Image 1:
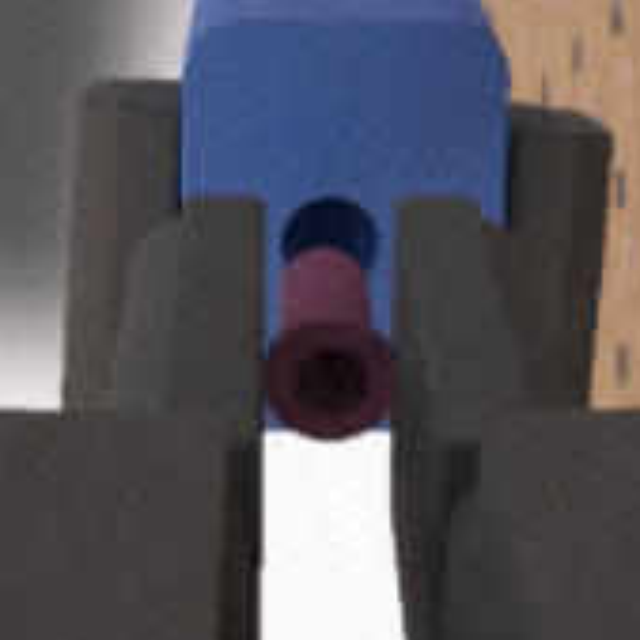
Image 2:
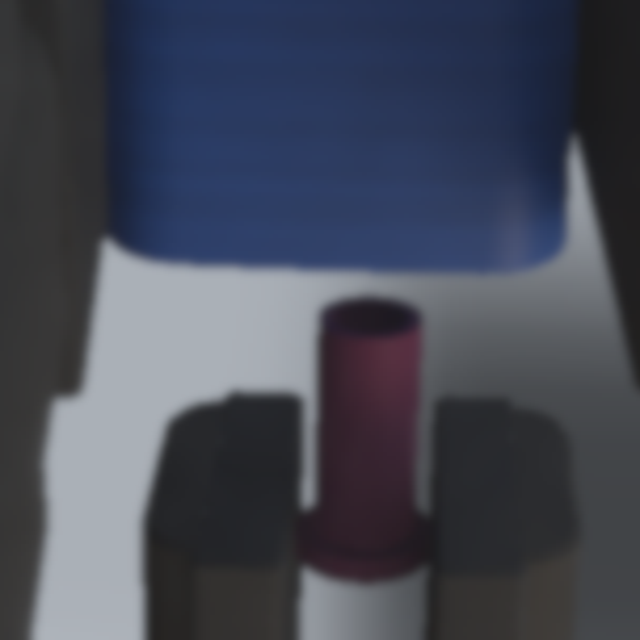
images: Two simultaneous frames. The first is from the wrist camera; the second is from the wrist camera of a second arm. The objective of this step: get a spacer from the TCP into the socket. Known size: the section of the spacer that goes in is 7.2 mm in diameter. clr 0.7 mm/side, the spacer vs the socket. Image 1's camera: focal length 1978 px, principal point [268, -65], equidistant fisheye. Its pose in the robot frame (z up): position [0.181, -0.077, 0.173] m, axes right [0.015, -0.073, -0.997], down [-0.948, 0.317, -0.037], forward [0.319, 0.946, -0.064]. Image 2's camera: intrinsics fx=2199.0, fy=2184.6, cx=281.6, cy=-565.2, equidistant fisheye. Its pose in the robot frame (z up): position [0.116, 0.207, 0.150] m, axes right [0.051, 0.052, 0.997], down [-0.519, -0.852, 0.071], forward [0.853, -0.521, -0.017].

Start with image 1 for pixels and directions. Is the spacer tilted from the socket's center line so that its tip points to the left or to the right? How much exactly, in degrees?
0°

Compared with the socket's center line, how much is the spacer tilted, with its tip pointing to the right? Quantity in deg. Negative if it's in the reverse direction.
0

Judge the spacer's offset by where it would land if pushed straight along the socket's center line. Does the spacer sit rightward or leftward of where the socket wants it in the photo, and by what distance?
Leftward, 0.8 mm

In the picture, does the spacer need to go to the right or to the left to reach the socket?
It needs to go to the right.

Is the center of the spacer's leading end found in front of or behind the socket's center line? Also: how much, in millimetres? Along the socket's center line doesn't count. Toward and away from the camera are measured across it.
0.2 mm in front

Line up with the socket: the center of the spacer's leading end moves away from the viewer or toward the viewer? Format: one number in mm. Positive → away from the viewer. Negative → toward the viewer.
+0.2
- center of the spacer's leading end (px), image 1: [323, 290]
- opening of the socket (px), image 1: [330, 244]
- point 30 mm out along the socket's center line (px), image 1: [340, 380]
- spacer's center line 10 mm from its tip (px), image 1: [327, 336]
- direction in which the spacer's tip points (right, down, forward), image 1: [0.00, -0.18, 0.98]
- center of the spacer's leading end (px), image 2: [370, 317]
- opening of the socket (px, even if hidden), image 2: [361, 164]
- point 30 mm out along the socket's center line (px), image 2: [352, 542]
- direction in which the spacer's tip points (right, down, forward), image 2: [0.02, -1.00, -0.04]
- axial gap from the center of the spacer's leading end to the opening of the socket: 11.5 mm
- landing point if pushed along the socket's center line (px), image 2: [374, 163]
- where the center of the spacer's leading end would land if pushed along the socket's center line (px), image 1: [320, 243]

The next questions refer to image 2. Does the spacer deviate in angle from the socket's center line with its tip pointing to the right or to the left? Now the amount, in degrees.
0°
